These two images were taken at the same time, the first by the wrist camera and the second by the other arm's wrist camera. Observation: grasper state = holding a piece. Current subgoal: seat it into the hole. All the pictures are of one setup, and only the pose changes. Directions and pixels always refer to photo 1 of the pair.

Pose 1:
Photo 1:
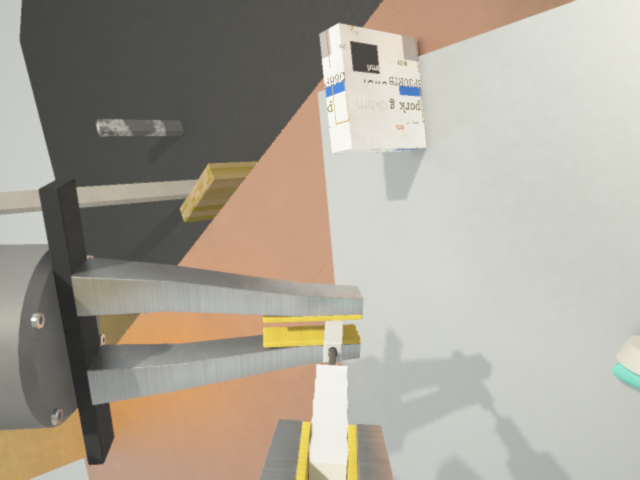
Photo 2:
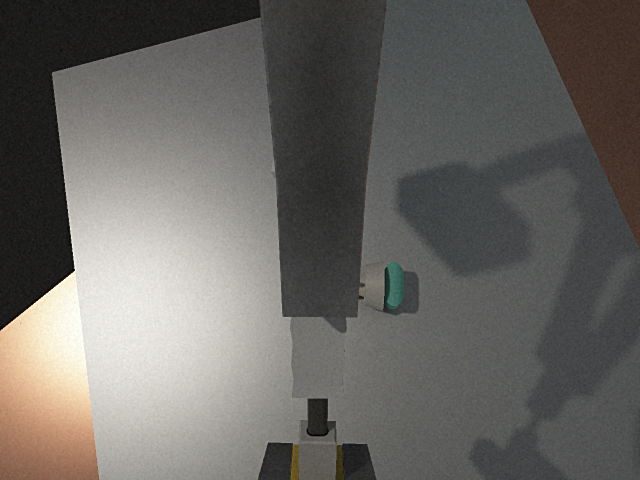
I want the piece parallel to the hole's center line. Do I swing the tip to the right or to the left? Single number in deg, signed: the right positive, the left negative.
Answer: 0
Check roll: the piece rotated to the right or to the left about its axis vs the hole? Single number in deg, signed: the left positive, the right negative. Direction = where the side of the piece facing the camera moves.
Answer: 0
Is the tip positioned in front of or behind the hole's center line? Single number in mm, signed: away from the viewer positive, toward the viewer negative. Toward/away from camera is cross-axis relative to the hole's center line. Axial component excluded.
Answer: 0.0

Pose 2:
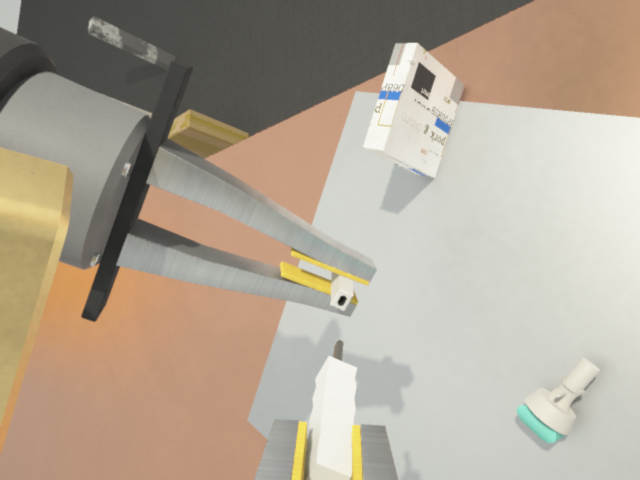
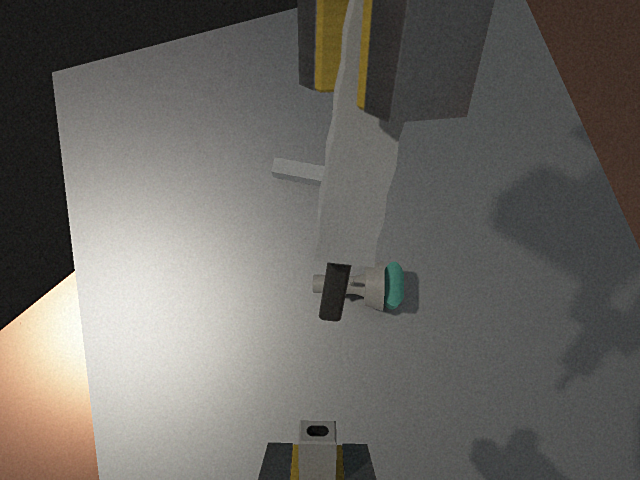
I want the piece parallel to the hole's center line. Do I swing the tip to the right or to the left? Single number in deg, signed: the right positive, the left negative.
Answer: -3
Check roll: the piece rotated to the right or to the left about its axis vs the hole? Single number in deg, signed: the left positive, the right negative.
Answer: 2
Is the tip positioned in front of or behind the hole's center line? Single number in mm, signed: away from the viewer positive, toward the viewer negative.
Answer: 1.6
